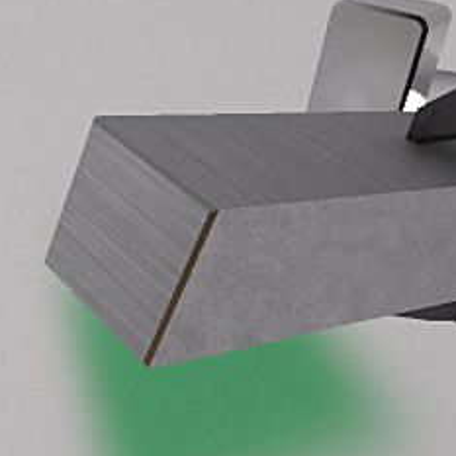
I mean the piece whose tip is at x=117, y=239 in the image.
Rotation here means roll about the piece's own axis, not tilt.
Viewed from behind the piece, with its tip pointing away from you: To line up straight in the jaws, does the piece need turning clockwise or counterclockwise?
Clockwise

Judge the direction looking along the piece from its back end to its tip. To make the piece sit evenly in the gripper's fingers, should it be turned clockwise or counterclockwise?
Clockwise

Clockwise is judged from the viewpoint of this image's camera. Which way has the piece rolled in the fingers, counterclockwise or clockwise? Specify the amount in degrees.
6° clockwise

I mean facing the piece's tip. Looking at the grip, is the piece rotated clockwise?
Yes
